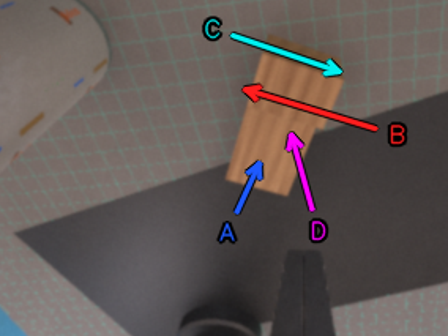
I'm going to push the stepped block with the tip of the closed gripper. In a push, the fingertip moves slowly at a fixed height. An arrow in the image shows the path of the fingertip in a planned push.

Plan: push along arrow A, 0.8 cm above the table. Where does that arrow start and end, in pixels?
From (237, 211) to (259, 163)

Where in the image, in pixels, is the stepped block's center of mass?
(284, 111)

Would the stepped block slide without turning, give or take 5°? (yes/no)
yes
